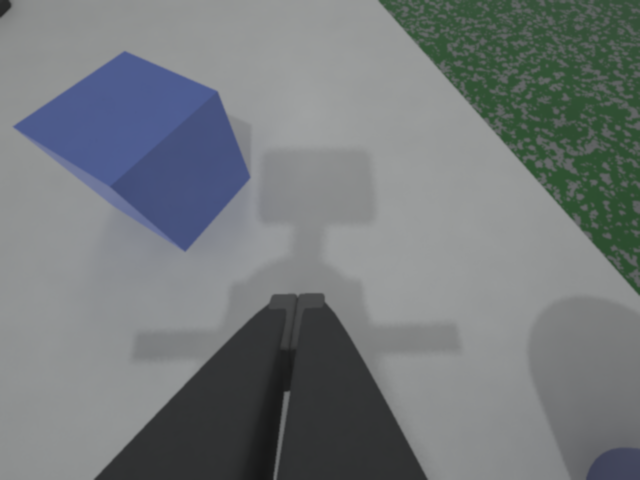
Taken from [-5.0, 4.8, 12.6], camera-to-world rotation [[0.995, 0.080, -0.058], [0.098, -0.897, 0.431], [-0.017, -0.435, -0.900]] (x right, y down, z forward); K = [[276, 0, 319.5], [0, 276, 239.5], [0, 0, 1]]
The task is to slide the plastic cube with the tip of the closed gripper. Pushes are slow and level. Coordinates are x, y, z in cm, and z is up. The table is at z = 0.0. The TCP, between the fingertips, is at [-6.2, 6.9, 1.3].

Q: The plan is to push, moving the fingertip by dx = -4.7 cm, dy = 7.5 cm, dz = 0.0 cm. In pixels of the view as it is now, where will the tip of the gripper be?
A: [230, 160]

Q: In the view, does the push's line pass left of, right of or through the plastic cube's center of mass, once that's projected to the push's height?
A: Right of it

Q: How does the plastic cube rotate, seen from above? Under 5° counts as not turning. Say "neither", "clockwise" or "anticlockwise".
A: anticlockwise
